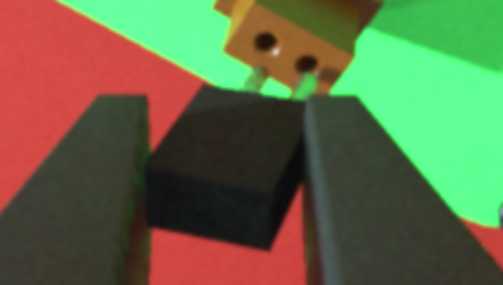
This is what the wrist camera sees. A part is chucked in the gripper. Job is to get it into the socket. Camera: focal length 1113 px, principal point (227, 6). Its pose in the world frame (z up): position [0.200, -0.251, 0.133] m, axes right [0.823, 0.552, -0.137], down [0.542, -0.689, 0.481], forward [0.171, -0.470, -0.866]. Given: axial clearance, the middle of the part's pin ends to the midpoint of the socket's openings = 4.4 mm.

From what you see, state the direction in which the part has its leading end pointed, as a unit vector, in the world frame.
[0.20, -0.01, -0.98]
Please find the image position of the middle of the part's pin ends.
(284, 77)
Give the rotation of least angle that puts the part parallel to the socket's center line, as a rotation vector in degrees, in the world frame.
[1, 11, 0]
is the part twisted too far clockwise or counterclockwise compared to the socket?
counterclockwise
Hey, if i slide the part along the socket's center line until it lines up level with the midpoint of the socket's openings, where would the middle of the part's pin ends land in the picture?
(287, 55)
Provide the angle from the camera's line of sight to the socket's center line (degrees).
32
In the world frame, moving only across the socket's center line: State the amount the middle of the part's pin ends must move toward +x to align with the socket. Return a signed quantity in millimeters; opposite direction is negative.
0.0
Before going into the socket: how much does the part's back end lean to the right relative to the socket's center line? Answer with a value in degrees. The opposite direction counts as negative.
-10
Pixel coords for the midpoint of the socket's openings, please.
(287, 55)
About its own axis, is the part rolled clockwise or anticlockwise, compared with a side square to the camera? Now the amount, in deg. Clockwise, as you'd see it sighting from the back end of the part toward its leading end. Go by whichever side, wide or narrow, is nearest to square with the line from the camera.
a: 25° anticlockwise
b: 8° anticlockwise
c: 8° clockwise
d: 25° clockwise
a
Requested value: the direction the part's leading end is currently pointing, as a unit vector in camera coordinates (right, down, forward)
[0.29, -0.36, 0.89]
